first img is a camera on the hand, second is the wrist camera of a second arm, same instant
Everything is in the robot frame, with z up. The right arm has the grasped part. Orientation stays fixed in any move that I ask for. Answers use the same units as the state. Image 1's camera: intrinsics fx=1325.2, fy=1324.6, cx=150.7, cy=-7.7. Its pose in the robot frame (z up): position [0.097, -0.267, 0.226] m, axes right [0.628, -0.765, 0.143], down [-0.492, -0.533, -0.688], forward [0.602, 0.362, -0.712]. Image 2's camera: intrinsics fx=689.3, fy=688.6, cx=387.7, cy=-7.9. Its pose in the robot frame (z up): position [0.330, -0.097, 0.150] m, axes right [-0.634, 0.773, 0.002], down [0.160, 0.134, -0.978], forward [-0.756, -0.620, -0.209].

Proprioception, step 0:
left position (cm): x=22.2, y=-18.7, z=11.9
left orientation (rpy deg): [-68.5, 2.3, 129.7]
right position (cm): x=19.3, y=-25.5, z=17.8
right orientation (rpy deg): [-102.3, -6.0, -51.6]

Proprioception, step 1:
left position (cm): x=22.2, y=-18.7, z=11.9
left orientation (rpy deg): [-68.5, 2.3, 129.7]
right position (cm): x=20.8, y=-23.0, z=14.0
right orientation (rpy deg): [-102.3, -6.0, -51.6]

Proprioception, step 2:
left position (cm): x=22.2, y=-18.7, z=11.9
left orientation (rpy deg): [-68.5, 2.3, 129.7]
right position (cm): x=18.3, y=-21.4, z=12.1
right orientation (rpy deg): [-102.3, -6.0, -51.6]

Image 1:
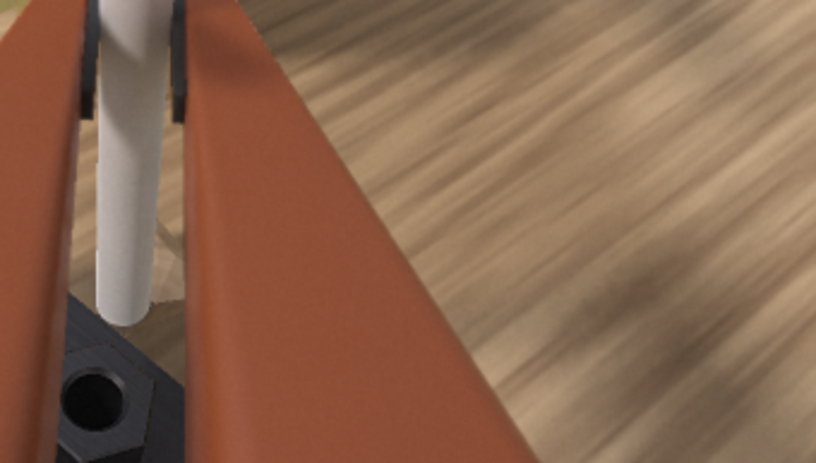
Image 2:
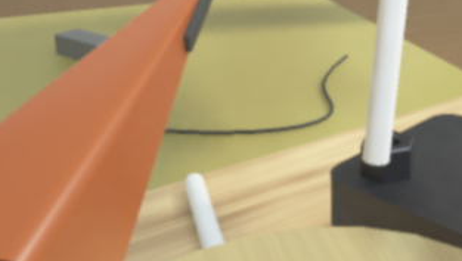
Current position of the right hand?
x=18.3, y=-21.4, z=12.1
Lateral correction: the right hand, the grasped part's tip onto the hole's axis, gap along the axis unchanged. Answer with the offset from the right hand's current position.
x=-1.4, y=-0.7, z=0.0
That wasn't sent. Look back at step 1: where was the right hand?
x=20.8, y=-23.0, z=14.0
